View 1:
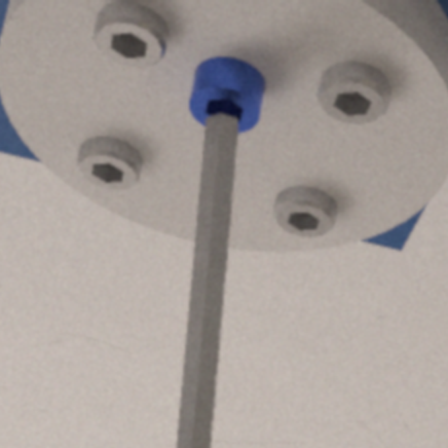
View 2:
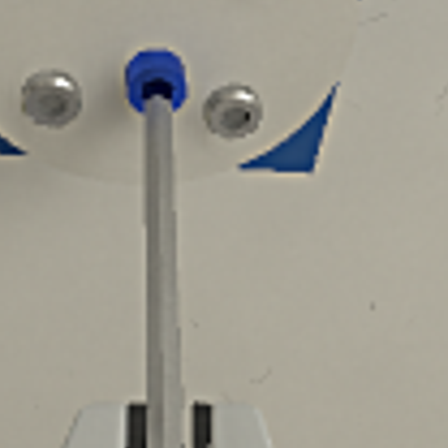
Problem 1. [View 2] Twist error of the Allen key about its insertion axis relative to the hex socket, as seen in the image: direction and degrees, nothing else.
counterclockwise 12°
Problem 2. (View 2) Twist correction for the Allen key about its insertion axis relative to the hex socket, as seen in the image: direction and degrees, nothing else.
clockwise 12°
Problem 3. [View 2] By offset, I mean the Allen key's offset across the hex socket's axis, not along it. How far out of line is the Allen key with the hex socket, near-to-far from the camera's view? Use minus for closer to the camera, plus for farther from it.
+0.7 mm
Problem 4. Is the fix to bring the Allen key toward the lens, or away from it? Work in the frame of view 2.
Toward the lens, 0.7 mm.
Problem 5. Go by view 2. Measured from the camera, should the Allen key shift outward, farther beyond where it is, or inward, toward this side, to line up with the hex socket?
Inward
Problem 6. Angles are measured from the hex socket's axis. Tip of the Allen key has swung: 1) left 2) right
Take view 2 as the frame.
2
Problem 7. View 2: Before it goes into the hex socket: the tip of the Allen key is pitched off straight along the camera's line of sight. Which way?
Away from the lens
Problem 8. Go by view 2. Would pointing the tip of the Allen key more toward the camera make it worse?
No
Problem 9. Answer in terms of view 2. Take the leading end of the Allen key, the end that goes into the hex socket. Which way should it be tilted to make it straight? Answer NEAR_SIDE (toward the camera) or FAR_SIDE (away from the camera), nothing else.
NEAR_SIDE
